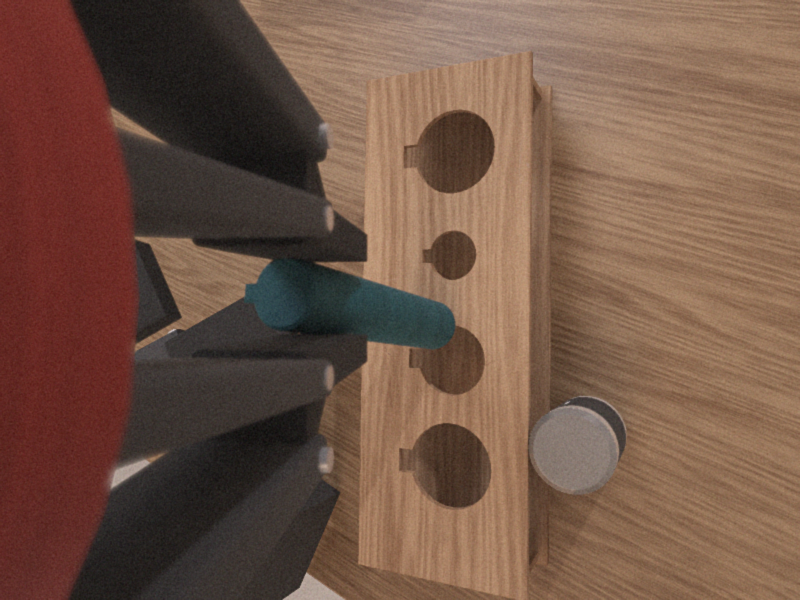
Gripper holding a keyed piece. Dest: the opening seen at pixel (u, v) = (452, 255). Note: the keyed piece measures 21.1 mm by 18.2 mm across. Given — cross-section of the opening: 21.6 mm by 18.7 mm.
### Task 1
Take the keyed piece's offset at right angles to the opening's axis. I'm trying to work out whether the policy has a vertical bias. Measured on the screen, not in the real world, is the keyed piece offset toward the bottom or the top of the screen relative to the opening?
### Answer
Bottom

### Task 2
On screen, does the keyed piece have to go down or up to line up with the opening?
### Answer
Up

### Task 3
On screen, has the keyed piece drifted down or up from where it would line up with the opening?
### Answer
Down

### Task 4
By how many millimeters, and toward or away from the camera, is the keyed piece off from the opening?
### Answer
3.4 mm away from the camera.

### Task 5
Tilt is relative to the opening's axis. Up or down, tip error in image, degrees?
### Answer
Down 5°

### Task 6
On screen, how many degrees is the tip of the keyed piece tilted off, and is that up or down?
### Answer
5°, down

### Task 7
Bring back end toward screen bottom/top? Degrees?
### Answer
Toward screen bottom, 5°
